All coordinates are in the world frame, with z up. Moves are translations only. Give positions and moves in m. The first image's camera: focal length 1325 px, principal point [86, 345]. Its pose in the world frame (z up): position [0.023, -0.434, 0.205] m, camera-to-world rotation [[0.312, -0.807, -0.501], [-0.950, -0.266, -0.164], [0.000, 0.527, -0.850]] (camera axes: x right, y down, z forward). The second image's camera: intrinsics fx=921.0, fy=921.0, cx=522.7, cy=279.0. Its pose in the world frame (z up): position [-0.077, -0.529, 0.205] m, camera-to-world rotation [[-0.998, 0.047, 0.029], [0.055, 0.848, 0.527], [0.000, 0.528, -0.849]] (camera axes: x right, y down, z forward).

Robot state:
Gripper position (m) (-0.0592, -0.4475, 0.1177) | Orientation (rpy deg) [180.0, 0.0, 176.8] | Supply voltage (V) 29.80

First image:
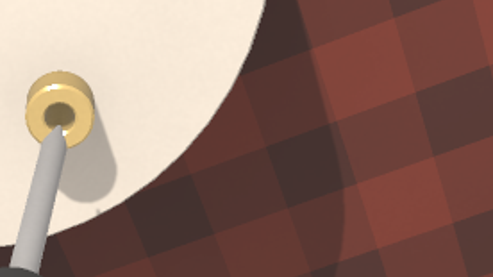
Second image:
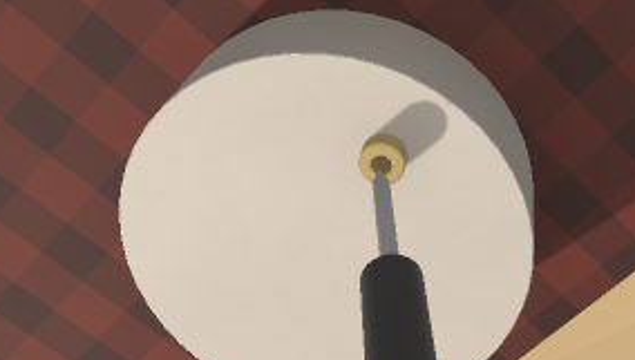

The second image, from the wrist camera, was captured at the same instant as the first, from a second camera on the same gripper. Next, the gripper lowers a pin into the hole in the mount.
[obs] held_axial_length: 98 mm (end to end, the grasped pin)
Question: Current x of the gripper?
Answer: -0.0592 m
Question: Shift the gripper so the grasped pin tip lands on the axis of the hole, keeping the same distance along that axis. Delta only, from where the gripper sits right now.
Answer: (0.0000, 0.0000, 0.0000)
